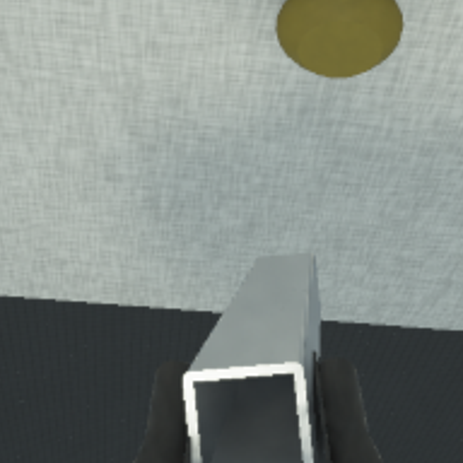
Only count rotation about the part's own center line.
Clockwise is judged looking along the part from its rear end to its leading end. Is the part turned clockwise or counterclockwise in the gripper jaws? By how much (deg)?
counterclockwise, 5°
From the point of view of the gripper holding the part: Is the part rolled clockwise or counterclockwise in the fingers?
counterclockwise
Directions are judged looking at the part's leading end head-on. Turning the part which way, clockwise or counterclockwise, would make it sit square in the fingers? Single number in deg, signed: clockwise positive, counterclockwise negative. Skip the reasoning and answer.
-5
